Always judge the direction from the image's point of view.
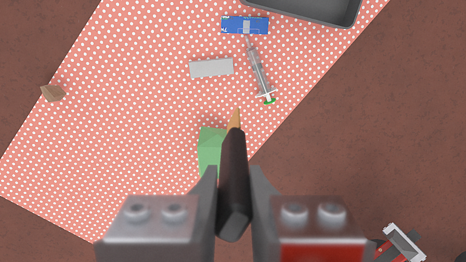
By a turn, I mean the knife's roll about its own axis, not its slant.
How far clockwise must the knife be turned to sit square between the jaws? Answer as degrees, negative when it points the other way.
-28
